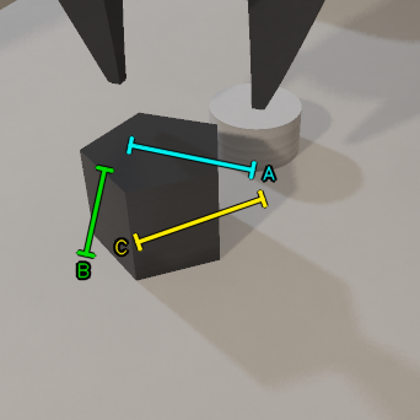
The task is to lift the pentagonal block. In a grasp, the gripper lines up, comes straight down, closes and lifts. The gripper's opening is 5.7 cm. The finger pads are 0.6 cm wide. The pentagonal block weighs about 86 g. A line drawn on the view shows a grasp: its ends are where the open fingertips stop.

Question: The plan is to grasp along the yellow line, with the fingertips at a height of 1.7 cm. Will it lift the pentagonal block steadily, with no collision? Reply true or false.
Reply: false
